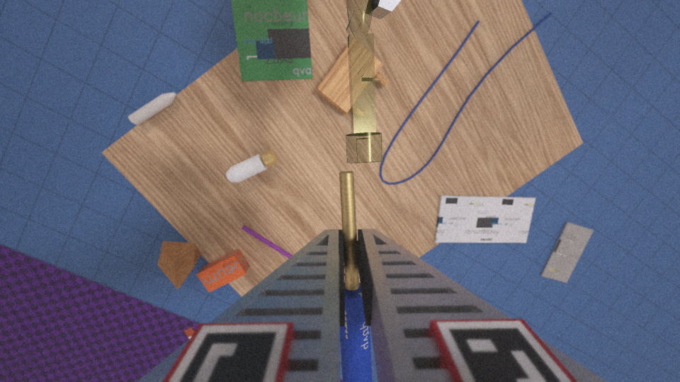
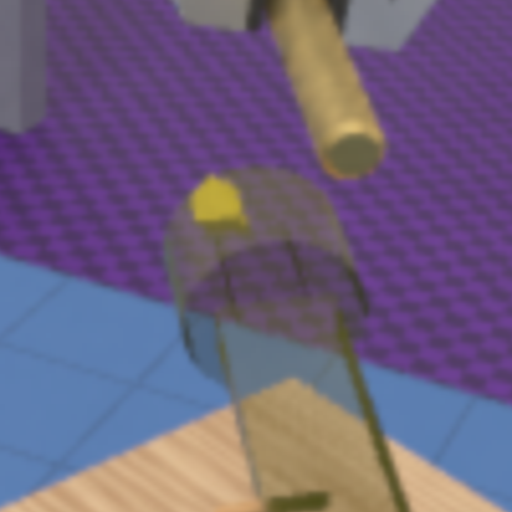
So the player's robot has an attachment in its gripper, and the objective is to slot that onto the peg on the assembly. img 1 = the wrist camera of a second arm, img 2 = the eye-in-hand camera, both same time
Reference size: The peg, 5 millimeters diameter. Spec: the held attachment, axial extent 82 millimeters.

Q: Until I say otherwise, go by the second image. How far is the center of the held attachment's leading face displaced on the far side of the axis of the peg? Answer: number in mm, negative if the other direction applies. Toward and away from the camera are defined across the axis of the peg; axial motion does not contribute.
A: 2.5
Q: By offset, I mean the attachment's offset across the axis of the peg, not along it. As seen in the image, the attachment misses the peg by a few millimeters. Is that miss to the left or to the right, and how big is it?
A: To the left, 9.1 mm
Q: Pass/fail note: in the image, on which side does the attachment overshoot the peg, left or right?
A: Left
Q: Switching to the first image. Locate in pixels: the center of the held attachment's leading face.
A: [364, 162]
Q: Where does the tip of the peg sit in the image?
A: [346, 171]
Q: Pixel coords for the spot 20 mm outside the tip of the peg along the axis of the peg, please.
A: [343, 110]
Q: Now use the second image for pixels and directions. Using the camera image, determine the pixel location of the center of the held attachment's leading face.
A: [252, 241]
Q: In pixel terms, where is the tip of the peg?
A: [354, 154]
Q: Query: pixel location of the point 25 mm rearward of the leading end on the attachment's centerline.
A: [318, 460]
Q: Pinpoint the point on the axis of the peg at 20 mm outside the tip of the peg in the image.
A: [419, 318]
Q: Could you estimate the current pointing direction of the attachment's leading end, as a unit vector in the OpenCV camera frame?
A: [-0.25, -0.64, 0.73]
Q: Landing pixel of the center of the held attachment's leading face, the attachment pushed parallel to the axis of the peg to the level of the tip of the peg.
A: [246, 221]
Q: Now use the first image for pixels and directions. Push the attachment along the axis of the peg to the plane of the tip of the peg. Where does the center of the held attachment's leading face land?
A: [364, 169]
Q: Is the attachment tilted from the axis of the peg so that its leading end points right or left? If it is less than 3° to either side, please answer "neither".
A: neither
